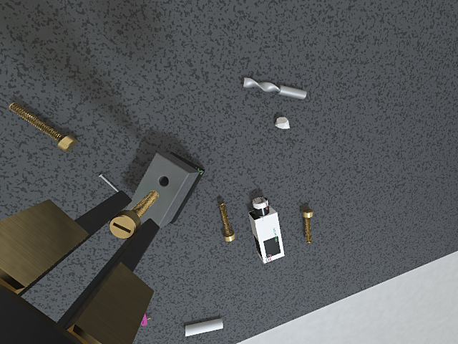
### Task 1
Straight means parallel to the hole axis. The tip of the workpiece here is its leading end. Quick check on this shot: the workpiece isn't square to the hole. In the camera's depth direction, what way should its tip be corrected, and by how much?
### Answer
Toward the camera, 5°
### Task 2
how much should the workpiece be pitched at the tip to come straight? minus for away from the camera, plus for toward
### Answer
+5°
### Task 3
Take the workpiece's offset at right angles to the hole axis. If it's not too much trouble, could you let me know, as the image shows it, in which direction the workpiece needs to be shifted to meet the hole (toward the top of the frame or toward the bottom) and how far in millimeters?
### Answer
Toward the top of the frame, 10 mm
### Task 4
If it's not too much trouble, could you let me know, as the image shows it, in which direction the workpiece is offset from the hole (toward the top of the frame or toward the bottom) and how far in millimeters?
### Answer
Toward the bottom of the frame, 10 mm
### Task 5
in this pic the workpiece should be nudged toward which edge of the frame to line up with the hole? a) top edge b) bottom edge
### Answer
a
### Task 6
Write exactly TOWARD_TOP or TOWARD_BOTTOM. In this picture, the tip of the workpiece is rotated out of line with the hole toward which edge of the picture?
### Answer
TOWARD_TOP
